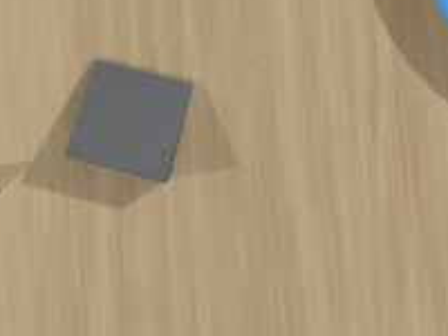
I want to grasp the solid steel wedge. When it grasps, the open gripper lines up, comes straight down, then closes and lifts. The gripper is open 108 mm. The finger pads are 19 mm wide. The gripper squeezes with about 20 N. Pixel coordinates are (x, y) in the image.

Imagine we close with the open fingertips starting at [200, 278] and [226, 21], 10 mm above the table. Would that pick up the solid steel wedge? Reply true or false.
false
